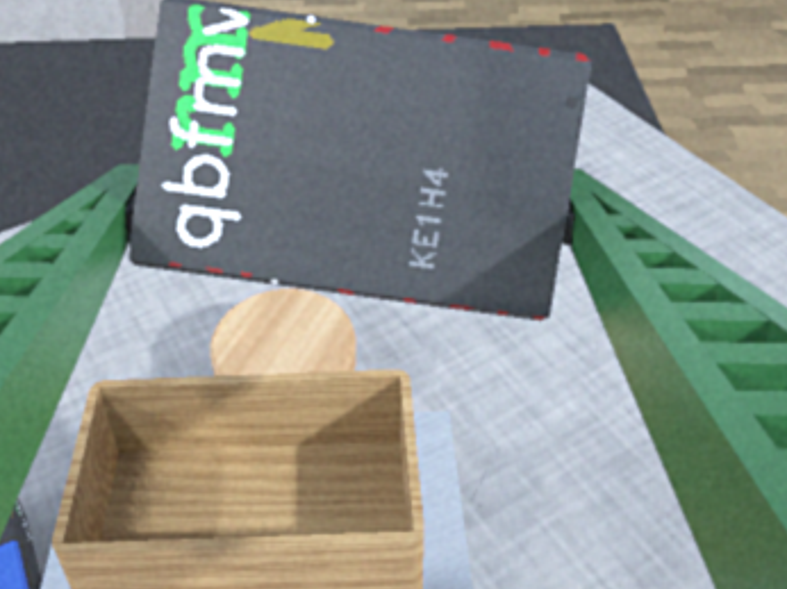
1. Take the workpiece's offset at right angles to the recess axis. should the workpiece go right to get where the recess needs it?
no
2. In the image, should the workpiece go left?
Yes
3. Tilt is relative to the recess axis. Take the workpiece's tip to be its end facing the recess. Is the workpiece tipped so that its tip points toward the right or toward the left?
Its tip points toward the left.
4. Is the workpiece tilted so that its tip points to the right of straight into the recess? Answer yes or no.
no
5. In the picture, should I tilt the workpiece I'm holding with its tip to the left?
No
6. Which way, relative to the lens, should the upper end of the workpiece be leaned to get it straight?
Toward the lens
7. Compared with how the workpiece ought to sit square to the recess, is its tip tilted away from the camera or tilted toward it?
Toward it
